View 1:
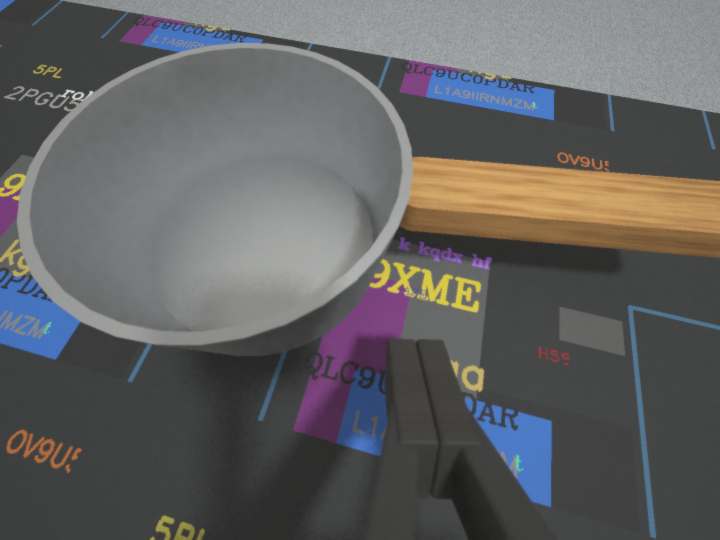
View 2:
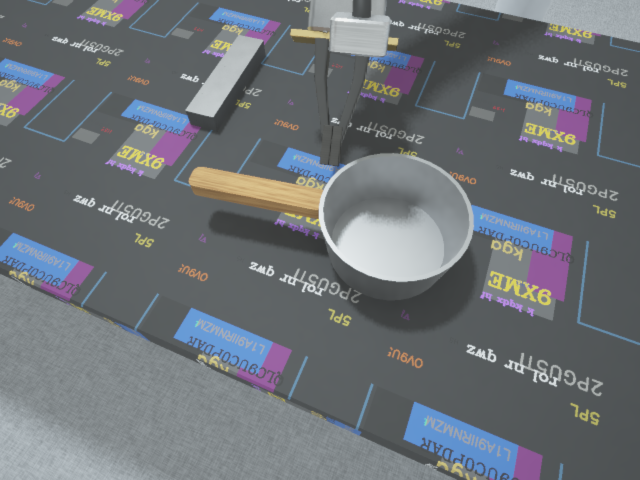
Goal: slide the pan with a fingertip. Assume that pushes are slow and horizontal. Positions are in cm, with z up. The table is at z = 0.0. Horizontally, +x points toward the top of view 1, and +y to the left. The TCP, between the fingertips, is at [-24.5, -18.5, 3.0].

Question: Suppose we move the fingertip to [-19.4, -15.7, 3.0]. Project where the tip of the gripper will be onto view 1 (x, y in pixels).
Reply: [332, 231]

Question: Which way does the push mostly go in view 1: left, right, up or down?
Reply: up

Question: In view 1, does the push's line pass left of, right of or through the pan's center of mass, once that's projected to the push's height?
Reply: Right of it

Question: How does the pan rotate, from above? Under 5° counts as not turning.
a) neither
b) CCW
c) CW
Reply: b
